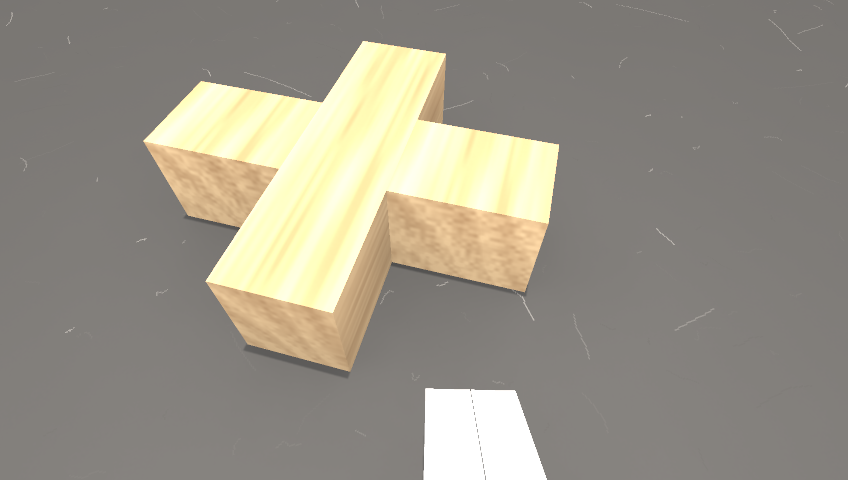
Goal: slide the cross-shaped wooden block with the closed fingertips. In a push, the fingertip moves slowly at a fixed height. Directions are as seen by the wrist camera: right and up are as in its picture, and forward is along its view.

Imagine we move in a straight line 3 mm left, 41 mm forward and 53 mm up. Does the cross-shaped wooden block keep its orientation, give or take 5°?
No

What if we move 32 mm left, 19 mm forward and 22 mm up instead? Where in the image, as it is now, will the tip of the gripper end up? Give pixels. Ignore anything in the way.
(336, 305)
